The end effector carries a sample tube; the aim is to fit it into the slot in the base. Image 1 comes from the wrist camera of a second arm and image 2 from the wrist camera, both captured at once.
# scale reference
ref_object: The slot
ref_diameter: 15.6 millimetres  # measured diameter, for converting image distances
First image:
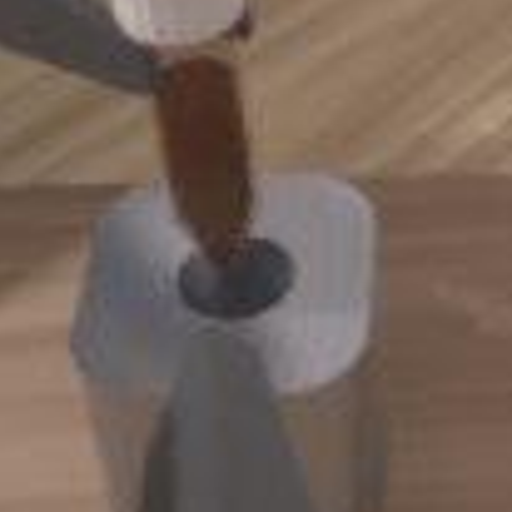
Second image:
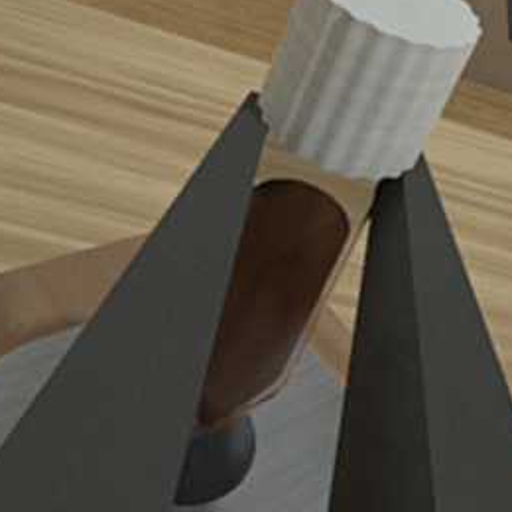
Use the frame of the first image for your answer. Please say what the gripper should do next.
It's lined up and straight, so guide it straight in.
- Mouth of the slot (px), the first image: (236, 276)
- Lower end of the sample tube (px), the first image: (224, 266)
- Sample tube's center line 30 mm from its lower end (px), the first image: (193, 79)
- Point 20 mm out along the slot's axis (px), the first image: (216, 157)
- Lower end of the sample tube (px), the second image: (207, 421)
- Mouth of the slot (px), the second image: (185, 434)
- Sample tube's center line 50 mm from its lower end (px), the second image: (382, 28)
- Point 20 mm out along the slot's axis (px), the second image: (242, 304)
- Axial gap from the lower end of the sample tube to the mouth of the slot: 3 mm
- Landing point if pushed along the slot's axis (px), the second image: (199, 438)
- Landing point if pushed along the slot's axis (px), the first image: (227, 283)
